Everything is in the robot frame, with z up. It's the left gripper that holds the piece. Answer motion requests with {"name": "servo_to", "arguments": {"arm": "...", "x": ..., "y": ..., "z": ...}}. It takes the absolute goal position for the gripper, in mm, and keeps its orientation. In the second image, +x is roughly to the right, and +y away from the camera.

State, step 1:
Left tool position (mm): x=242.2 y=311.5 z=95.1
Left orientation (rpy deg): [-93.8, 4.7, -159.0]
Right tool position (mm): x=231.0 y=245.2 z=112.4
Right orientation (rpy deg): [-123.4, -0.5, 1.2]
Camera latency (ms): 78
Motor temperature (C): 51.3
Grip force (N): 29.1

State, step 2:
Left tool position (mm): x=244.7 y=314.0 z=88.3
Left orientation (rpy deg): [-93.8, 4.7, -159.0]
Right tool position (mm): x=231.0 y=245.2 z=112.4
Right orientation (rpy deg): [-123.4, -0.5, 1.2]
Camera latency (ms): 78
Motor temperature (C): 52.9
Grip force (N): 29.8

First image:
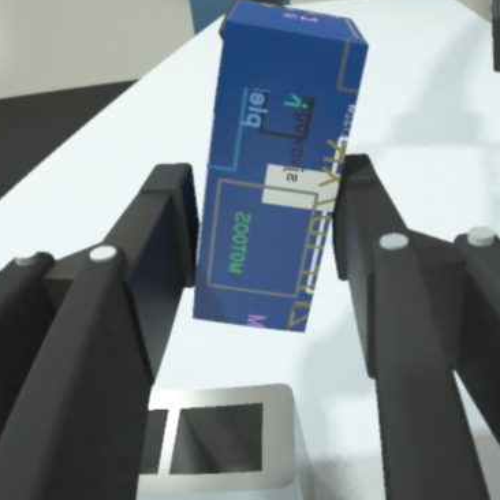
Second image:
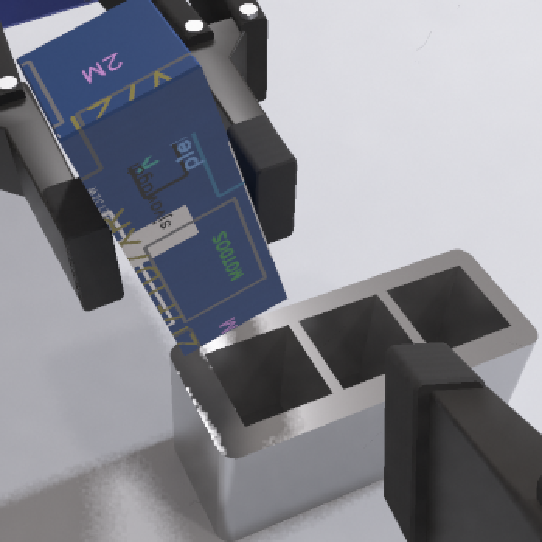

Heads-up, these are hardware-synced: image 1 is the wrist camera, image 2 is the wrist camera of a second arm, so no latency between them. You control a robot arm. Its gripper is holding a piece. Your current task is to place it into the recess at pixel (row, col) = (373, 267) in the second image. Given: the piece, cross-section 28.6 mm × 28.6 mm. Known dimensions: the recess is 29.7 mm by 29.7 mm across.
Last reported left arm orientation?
[-93.8, 4.7, -159.0]
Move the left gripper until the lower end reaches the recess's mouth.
{"name": "servo_to", "arguments": {"arm": "left", "x": 262.9, "y": 327.2, "z": 33.6}}
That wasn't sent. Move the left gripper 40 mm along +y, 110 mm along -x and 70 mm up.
{"name": "servo_to", "arguments": {"arm": "left", "x": 134.7, "y": 354.0, "z": 158.3}}
